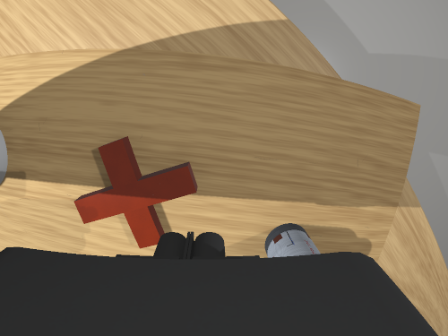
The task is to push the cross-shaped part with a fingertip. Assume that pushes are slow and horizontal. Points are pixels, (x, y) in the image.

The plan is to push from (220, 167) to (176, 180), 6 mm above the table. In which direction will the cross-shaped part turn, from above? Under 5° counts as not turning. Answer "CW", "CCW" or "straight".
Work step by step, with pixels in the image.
In the image, it goes mostly left.
The center of mass is at (132, 194).
The push's line passes through the center of mass.
Pushing left, through the center of mass, slides it with almost no turn.
Answer: straight
